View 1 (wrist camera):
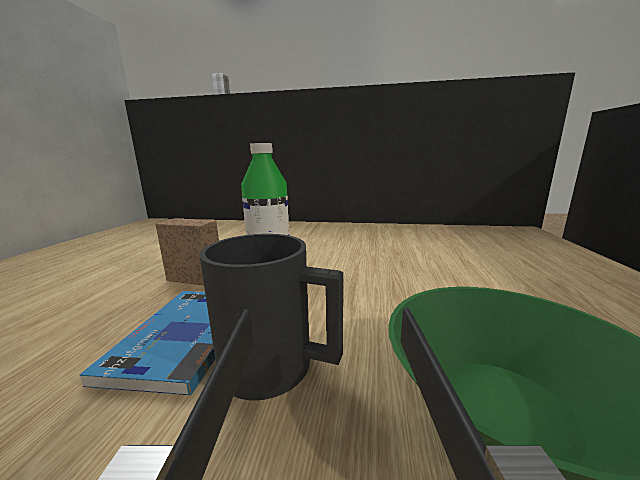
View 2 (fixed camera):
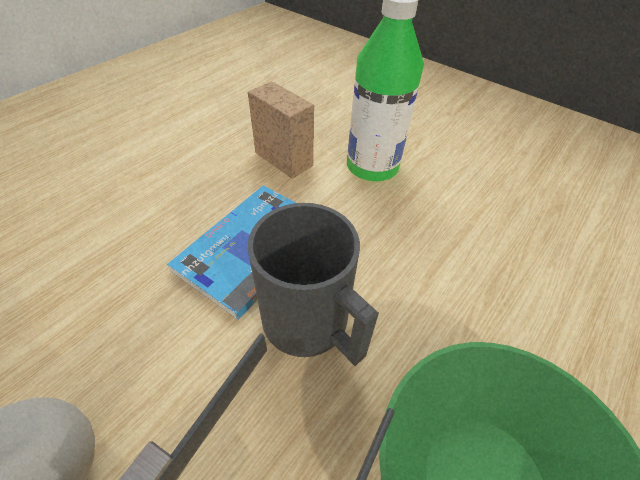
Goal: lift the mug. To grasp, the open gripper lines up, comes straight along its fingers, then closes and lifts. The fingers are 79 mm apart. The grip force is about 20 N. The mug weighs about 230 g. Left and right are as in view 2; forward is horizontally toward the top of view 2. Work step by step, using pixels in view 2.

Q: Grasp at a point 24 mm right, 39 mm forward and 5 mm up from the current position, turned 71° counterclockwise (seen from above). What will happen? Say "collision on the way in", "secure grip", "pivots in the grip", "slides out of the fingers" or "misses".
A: Open fingertips: (313, 350) and (401, 279)
Their height above the table: 81 mm
Way in: clear.
The fingers overlap it by 10 mm from their tips.
Width at the pads: 11 mm
Once gripped, the pads press on it head-on.
Weight: about 230 g
Center of mass: (309, 293)
The pads can hold that.
Answer: secure grip
